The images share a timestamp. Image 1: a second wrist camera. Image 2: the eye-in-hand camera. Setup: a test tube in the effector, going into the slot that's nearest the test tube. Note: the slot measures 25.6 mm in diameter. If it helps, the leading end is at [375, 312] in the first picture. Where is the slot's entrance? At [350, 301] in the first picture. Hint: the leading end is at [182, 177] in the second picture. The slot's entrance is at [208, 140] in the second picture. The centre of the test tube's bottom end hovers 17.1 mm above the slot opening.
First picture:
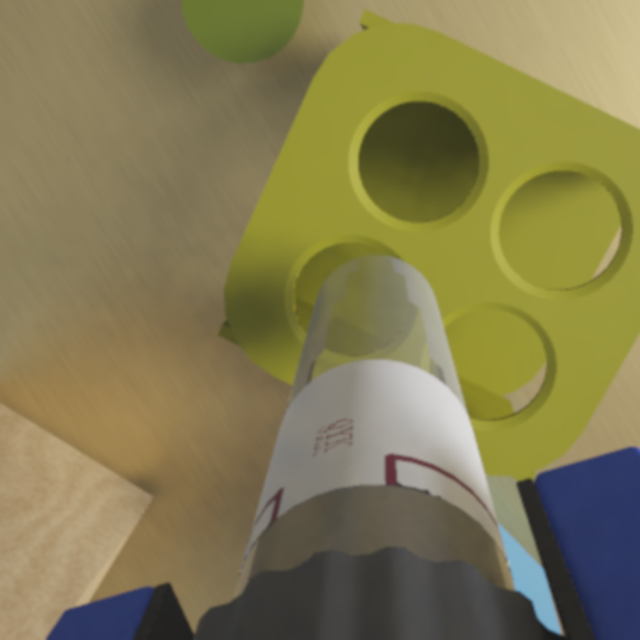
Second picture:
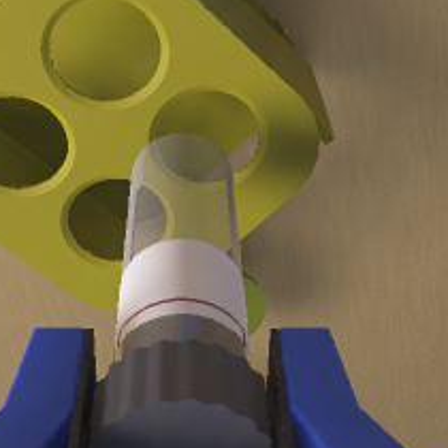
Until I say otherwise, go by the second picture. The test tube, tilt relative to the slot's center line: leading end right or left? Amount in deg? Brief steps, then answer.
Leading end at [182, 177]
50 mm back along its center line: [182, 297]
If it were straight, that would be at [192, 315]
The difference has a component of 8.4 px left
At about 5.32 px/mm, that's 8.4 / 5.32 = 1.6 mm
Its rear end leans asin(1.6 / 50) = 2° that way, so its leading end points right
So: 2 deg right
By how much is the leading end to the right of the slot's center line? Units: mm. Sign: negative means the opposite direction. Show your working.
Leading end at [182, 177], slot at [208, 140]
Gap along the axis ≈ 17.1 mm
Pushed straight in, it lands at [179, 141]
Its miss has a component of 28.6 px left
Scale that way ≈ 4.11 px/mm
Offset = 28.6 / 4.11 = 7.0 mm
So: -7.0
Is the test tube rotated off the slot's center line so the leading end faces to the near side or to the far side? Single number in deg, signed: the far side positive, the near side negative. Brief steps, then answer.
Leading end at [182, 177]
50 mm back along its center line: [182, 297]
If it were straight, that would be at [192, 315]
The difference has a component of 18.1 px to the near side
At about 4.15 px/mm, that's 18.1 / 4.15 = 4.4 mm
Its rear end leans asin(4.4 / 50) = 5° that way, so its leading end points to the far side
So: 5
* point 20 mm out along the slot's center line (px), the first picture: [339, 328]
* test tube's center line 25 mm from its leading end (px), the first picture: [375, 368]
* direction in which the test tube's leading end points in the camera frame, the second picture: [-0.02, -0.53, 0.85]
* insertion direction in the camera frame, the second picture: [-0.06, -0.60, 0.80]
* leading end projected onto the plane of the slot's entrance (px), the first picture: [381, 291]
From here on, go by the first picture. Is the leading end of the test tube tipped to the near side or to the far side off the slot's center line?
near side
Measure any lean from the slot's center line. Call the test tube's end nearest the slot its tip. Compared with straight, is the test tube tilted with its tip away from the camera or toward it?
It's tilted with its tip toward the camera.
